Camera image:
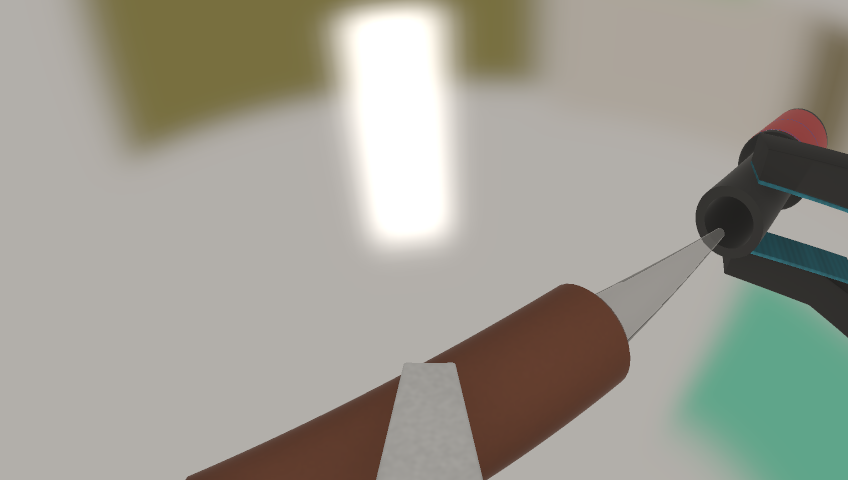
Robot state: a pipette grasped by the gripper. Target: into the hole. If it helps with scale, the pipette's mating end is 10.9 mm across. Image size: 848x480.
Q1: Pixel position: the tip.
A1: [720, 232]

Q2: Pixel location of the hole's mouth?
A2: [728, 222]

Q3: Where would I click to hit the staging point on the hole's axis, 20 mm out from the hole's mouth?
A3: [697, 256]

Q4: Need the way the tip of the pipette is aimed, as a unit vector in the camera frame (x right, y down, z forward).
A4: [0.85, -0.38, 0.37]

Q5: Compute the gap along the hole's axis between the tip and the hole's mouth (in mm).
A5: 5.7

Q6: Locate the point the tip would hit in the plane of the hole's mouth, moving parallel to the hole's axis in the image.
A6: [728, 224]

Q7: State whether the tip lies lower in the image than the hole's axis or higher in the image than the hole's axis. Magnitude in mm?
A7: 0.3 mm lower

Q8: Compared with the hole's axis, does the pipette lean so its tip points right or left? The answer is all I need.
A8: Right

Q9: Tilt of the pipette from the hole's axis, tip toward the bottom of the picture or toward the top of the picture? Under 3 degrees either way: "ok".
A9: Up

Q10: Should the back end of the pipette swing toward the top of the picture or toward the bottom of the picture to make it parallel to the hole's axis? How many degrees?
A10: 6 degrees up

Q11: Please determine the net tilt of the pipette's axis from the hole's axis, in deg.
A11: 9
